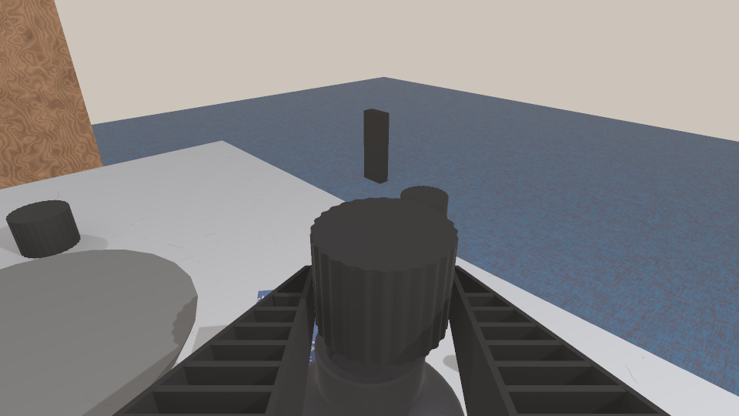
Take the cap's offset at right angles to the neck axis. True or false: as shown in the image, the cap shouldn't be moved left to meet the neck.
False
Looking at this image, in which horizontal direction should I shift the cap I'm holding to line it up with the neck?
To the left.
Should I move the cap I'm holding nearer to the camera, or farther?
I should move it farther.
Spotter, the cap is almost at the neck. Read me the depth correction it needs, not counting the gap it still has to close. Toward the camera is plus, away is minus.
-2.4 mm
